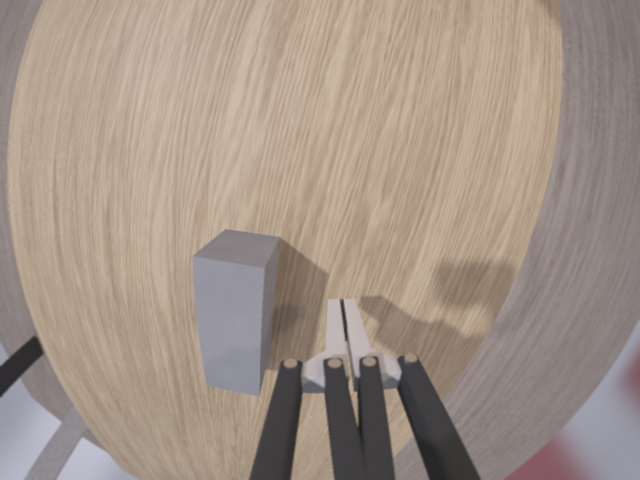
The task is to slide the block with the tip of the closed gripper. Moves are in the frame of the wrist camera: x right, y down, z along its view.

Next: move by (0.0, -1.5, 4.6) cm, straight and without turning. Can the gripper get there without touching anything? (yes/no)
no

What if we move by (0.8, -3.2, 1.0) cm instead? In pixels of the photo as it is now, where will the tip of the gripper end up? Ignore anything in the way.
(355, 244)
